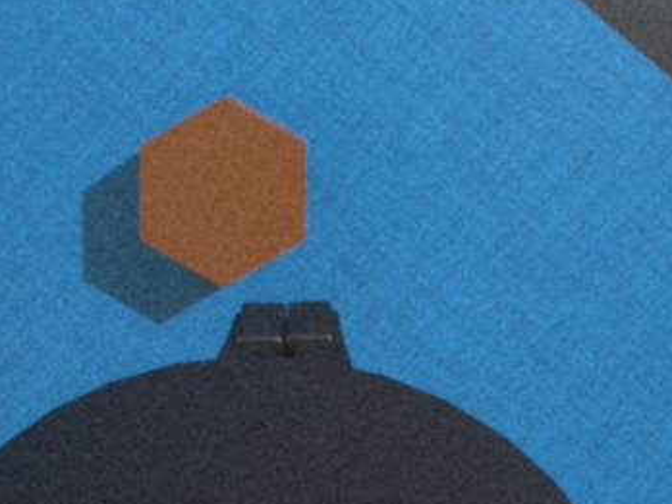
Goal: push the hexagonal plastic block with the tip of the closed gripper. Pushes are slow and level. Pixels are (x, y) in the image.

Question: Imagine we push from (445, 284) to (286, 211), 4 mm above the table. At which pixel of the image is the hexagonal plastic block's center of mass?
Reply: (226, 186)

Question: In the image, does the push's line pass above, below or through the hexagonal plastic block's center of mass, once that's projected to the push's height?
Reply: Through it

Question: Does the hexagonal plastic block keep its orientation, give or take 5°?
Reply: Yes.
